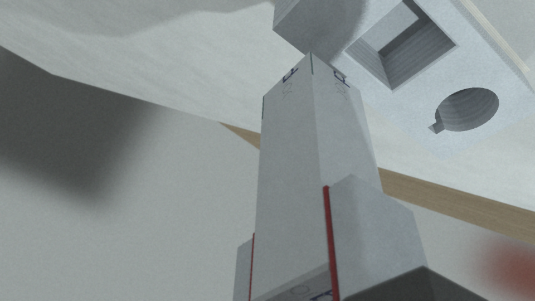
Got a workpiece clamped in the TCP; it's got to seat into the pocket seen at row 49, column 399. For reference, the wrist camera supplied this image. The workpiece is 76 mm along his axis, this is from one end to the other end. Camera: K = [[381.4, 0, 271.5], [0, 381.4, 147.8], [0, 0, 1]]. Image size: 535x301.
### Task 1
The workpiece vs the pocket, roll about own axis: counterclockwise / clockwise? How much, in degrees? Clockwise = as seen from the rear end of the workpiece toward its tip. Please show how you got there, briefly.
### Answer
Across its tip, its midline runs from (290, 110) to (333, 71)
Matched to the pocket, that would run from (290, 110) to (333, 71)
So it's rolled about 0°
=> 0°
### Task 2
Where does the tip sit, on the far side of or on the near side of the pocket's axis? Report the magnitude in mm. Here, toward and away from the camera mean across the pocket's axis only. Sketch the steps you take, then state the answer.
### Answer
Tip at (310, 92), pocket at (399, 49)
Gap along the axis ≈ 8.8 mm
Pushed straight in, it lands at (310, 76)
Its miss has a component of 10.3 px to the far side
Scale that way ≈ 2.29 px/mm
Offset = 10.3 / 2.29 = 4.5 mm
=> 4.5 mm to the far side
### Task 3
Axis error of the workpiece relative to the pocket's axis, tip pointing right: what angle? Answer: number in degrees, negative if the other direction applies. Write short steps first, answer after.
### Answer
Tip at (310, 92)
50 mm back along its center line: (320, 207)
If it were straight, that would be at (312, 210)
The difference has a component of 8.0 px right
At about 3.7 px/mm, that's 8.0 / 3.7 = 2.2 mm
Its rear end leans asin(2.2 / 50) = 3° that way, so its tip points left
=> -3
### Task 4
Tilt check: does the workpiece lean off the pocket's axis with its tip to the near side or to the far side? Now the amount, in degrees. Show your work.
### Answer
If it were straight, the workpiece would be seen about 39° from end-on
It's seen about 38° from end-on
Its rear end leans 39 - 38 = 1° to the near side, so its tip points to the far side
=> 1° to the far side
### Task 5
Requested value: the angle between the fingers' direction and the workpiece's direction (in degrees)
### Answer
0
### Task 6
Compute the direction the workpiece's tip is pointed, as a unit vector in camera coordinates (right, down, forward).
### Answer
[0.02, -0.72, 0.70]
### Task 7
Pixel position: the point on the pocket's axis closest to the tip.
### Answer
(404, 64)
